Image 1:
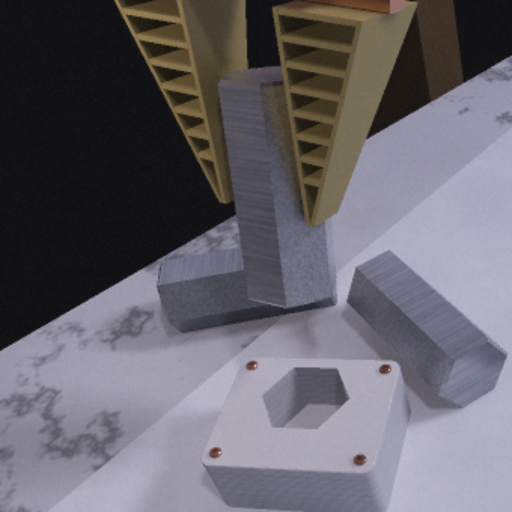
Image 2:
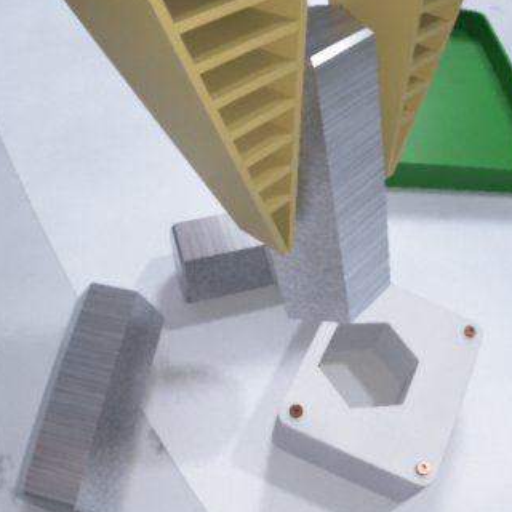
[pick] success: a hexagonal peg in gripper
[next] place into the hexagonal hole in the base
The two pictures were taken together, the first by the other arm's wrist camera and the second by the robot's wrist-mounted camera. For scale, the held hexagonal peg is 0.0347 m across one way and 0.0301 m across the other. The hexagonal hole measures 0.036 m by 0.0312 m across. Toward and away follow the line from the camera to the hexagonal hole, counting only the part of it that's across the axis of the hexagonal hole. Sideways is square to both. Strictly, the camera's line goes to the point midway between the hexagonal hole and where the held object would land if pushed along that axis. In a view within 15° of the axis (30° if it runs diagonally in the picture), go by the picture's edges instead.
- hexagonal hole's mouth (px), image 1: (305, 397)
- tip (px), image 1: (293, 290)
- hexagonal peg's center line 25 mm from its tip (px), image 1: (286, 225)
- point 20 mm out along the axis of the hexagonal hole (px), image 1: (291, 361)
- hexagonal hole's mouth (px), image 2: (369, 363)
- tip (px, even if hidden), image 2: (330, 283)
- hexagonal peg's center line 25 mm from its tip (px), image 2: (319, 216)
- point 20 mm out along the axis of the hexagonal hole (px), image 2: (384, 336)
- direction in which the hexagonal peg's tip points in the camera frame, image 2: [0.11, 0.65, 0.75]
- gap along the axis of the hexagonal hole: 36 mm
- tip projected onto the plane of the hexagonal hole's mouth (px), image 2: (312, 339)
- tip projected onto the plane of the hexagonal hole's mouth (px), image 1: (317, 357)

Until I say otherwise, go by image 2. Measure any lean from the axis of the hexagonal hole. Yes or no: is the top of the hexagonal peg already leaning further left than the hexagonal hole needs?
yes

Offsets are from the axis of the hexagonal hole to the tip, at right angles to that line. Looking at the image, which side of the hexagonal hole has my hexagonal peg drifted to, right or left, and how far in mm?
Left, 21 mm

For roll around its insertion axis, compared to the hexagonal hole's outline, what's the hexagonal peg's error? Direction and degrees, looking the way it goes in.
Clockwise 19°

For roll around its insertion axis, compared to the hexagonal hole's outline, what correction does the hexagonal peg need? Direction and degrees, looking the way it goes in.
Counterclockwise 19°

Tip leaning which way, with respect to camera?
Toward the camera.

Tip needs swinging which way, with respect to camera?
Away from the camera.

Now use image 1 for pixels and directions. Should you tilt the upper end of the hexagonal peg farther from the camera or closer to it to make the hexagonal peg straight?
closer
